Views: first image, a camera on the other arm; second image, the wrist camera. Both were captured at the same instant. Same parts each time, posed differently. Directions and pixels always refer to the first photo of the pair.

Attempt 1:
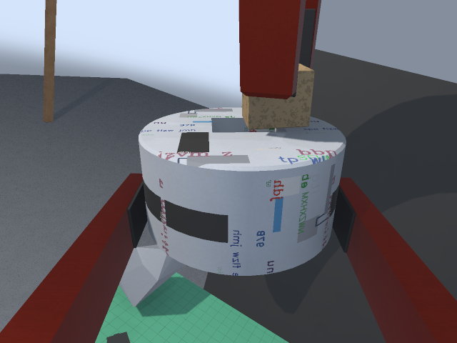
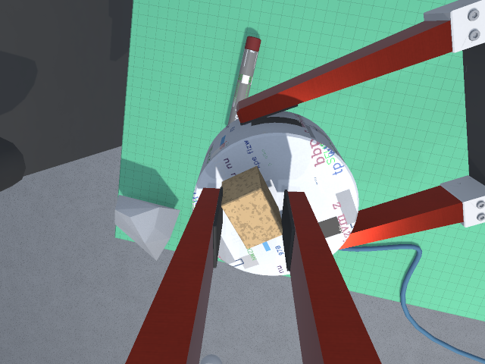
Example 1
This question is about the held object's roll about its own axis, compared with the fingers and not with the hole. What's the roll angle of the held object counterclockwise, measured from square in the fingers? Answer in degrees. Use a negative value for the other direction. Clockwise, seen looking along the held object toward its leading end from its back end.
28
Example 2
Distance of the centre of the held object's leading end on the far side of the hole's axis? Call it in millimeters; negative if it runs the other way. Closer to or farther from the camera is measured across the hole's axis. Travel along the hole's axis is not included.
2
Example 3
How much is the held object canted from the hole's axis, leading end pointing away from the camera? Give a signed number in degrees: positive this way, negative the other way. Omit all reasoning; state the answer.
3
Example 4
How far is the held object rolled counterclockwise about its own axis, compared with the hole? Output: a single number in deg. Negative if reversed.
2
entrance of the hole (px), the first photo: (246, 124)

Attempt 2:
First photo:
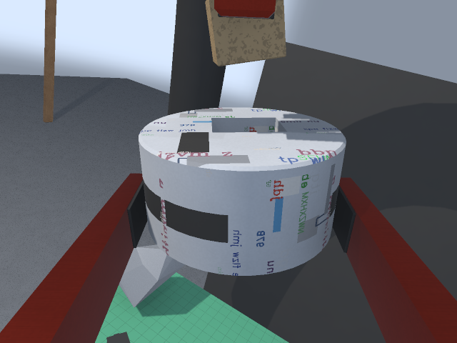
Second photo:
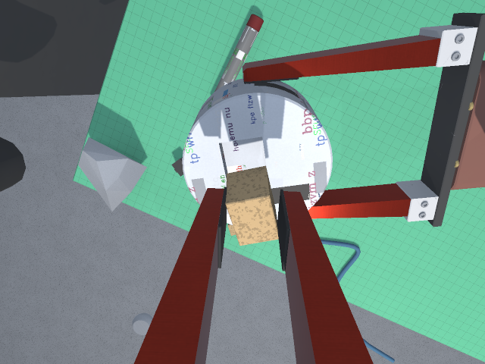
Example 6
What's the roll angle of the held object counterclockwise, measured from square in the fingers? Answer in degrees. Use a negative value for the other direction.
15
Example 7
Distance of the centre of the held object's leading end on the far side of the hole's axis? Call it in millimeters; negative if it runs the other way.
-3
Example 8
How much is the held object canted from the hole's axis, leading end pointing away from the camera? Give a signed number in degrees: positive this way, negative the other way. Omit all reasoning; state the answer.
1
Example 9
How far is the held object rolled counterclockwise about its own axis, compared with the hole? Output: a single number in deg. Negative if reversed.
4
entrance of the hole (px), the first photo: (246, 124)

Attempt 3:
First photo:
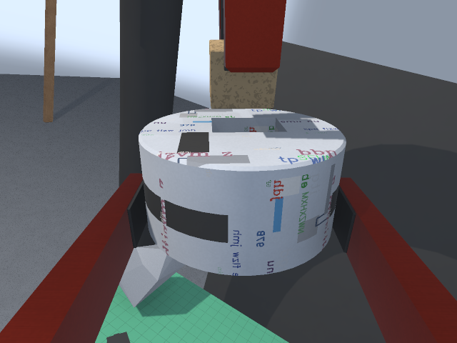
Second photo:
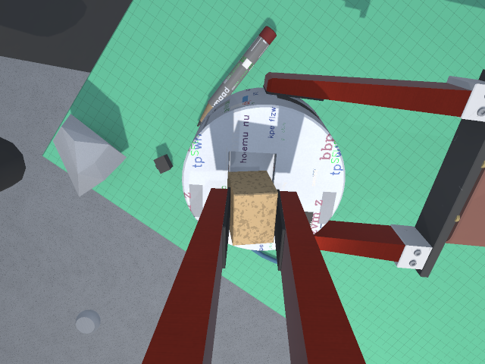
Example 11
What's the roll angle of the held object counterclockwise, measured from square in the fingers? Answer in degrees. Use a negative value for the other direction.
0
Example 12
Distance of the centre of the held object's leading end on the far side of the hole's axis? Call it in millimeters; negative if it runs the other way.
2
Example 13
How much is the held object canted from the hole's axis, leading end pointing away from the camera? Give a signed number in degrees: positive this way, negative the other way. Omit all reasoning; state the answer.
10
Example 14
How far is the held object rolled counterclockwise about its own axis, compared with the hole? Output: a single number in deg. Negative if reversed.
1
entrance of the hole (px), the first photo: (246, 124)
